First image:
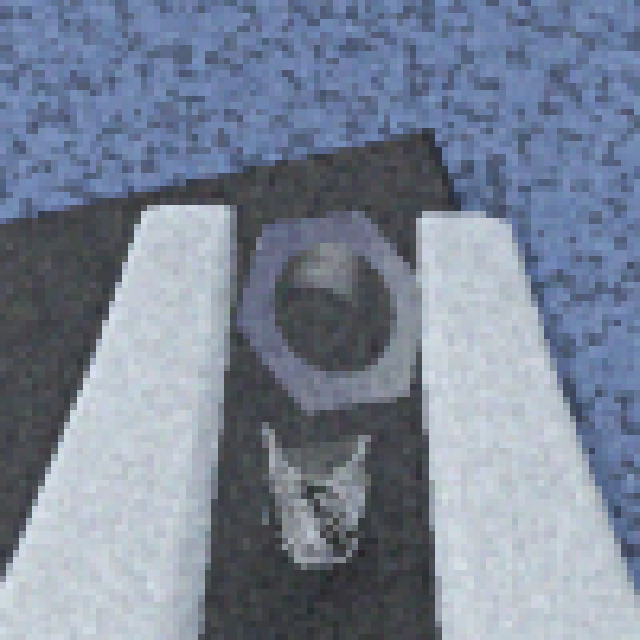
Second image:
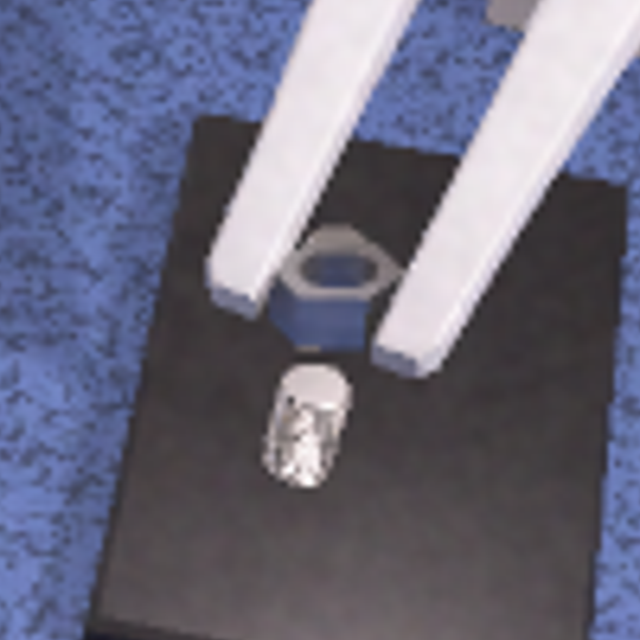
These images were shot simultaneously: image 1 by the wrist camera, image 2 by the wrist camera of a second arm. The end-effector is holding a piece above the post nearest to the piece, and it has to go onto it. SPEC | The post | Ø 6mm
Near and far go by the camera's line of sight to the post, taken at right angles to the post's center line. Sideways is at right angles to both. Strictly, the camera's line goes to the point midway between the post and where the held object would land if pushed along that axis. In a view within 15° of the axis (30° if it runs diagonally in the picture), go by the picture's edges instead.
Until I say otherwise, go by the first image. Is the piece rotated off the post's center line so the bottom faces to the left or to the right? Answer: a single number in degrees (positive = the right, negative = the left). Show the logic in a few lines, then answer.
Bottom at (313, 348)
10 mm back along its center line: (355, 266)
If it were straight, that would be at (314, 235)
The difference has a component of 40.4 px to the right
At about 19.29 px/mm, that's 40.4 / 19.29 = 2.1 mm
Its top leans asin(2.1 / 10) = 12° that way, so its bottom points to the left
So: -12

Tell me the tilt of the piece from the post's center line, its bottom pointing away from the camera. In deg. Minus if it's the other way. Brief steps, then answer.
Bottom at (313, 348)
10 mm back along its center line: (355, 266)
If it were straight, that would be at (314, 235)
The difference has a component of 25.9 px nearer to the camera
At about 17.93 px/mm, that's 25.9 / 17.93 = 1.4 mm
Its top leans asin(1.4 / 10) = 8° that way, so its bottom points further from the camera
So: 8
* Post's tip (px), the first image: (316, 425)
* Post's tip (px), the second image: (316, 384)
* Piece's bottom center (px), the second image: (335, 322)
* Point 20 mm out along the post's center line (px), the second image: (361, 209)
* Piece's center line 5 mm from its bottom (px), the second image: (337, 271)
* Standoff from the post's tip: 7.4 mm
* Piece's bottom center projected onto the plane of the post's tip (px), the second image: (318, 385)
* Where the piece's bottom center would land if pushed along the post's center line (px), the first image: (312, 425)
